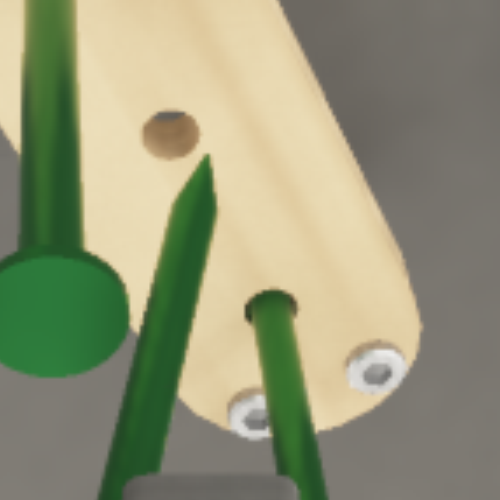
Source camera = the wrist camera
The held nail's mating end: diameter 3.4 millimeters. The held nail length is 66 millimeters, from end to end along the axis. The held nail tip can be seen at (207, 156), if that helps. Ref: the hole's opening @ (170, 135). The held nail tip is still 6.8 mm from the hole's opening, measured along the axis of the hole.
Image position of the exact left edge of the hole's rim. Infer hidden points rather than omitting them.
(141, 139)

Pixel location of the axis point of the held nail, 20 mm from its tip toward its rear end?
(152, 386)

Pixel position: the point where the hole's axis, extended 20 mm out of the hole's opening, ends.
(189, 299)

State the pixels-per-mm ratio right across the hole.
13.1

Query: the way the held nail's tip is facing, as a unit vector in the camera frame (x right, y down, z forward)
[0.22, -0.81, 0.54]

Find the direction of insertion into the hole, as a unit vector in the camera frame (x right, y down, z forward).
[-0.02, -0.64, 0.77]

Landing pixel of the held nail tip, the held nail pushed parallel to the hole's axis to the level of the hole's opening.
(200, 106)

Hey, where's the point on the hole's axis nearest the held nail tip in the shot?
(176, 185)

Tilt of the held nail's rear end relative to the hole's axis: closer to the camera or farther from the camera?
farther

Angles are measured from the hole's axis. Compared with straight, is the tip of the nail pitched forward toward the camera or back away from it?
The tip is pitched forward toward the camera.

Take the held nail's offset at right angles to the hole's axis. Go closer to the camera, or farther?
Farther.
